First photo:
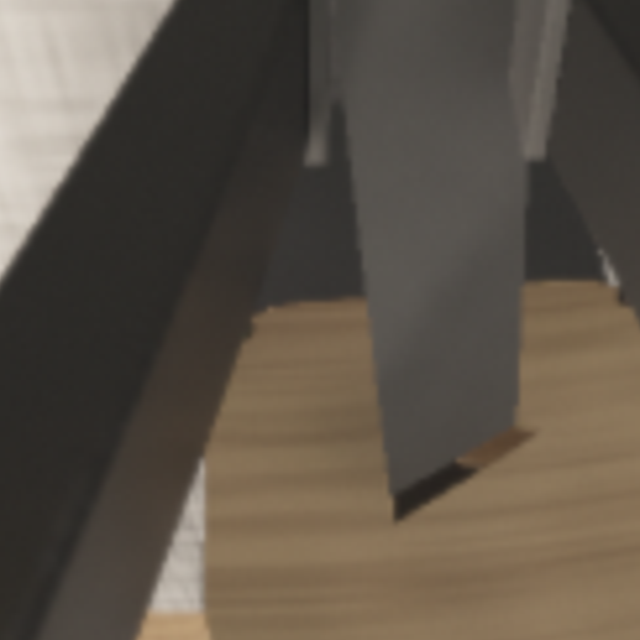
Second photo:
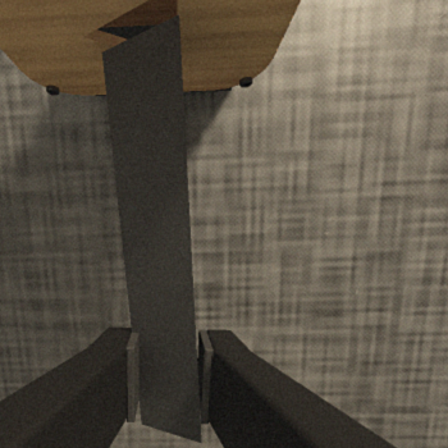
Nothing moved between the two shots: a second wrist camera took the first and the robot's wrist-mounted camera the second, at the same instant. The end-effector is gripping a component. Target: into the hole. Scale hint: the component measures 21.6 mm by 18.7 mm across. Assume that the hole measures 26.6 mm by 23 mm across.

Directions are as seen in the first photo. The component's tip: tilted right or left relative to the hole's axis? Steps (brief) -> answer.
Tip at x=430, y=431
50 mm back along its center line: x=417, y=220
If it were straight, that would be at x=444, y=237
The difference has a component of 28.7 px left
At about 8.79 px/mm, that's 28.7 / 8.79 = 3.3 mm
Its back end leans asin(3.3 / 50) = 4° that way, so its tip points right
=> Right

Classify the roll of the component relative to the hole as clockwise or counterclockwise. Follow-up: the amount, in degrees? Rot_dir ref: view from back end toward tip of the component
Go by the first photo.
Clockwise, 2°

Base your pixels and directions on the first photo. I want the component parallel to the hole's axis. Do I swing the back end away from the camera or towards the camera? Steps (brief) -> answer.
If it were straight, the component would be seen about 27° from end-on
It's seen about 30° from end-on
Its back end leans 30 - 27 = 3° away from the camera, so its tip points towards the camera
=> Towards
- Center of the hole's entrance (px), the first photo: x=440, y=441
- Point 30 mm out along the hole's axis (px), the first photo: x=449, y=340
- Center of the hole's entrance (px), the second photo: x=145, y=33
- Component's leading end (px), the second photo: x=152, y=47
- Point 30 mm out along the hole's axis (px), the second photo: x=148, y=166
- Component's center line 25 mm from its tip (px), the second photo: x=160, y=159
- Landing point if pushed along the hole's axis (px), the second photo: x=152, y=34
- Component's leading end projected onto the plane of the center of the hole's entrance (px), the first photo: x=429, y=439
